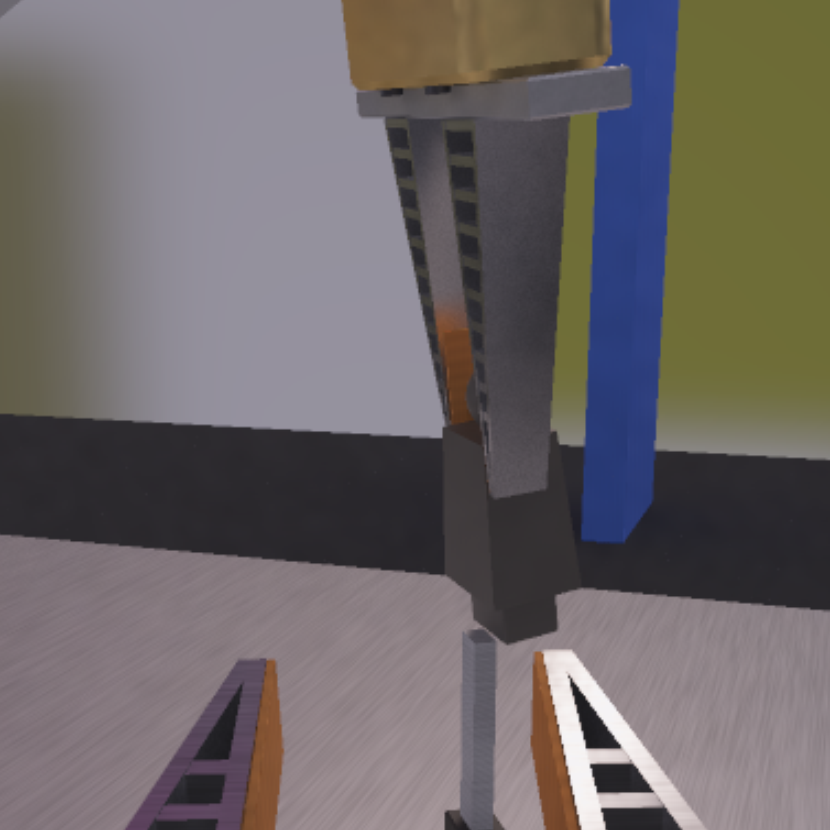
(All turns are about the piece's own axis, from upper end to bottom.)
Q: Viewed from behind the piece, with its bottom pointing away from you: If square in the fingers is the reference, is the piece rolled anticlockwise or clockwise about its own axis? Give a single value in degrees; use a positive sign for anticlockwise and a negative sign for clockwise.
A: 8
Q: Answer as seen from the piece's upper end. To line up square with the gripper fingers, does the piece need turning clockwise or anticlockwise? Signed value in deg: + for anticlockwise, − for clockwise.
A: -8
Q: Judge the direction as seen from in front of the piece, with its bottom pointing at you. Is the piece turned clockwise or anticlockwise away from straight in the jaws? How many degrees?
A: 8° clockwise
